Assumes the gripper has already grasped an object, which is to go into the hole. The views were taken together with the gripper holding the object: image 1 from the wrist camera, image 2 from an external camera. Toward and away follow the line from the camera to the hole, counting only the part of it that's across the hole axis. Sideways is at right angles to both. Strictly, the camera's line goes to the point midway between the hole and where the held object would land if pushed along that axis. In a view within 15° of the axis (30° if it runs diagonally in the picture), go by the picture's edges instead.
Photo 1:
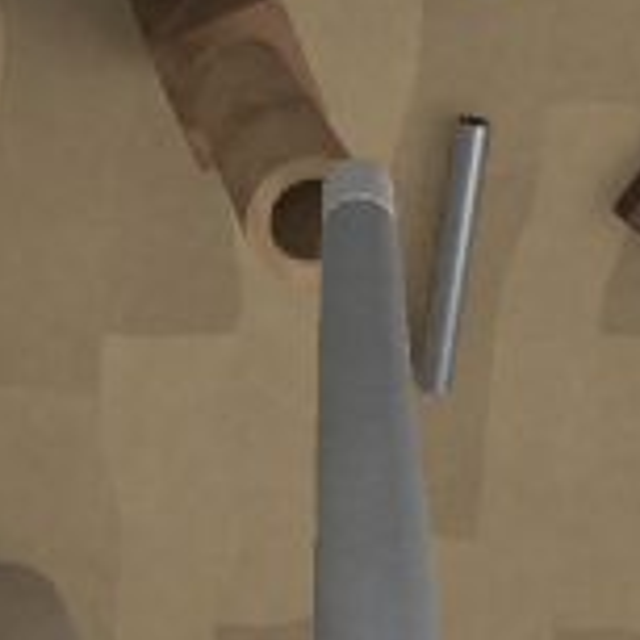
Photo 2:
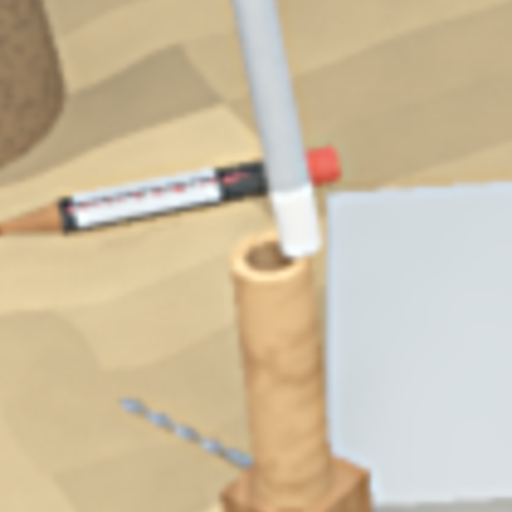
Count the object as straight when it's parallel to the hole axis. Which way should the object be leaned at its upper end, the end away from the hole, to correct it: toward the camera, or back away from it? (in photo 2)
Toward the camera

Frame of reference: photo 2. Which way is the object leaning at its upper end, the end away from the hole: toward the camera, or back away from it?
Back away from it

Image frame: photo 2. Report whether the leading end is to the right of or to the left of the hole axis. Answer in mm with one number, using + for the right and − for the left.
6

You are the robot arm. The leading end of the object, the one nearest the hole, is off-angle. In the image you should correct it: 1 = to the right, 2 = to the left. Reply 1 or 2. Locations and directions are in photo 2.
2

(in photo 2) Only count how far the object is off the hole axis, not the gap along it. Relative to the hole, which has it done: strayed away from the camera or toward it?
toward

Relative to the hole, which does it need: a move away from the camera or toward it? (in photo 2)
away

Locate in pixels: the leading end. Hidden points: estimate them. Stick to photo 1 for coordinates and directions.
x=357, y=187

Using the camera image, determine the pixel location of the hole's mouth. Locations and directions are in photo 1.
x=313, y=222

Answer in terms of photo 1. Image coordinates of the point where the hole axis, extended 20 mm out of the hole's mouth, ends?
x=352, y=296

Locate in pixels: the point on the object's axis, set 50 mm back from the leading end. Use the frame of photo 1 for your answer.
x=366, y=407

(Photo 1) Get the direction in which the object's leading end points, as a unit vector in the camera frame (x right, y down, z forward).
[-0.08, -0.36, 0.93]

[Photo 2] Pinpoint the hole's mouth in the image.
x=270, y=254

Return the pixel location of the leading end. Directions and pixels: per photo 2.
x=302, y=250

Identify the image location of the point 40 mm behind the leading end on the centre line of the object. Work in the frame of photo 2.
x=263, y=52

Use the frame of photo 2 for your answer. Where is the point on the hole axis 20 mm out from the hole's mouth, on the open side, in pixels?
x=261, y=167

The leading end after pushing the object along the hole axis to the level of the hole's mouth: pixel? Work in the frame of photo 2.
x=303, y=258

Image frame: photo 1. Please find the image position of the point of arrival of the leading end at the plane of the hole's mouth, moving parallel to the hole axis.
x=353, y=181

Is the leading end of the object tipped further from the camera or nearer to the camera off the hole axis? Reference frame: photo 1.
Further

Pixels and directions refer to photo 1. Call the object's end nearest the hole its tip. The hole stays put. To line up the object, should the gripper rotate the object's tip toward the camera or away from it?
Rotate the tip 6° toward the camera.

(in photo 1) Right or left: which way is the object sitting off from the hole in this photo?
right
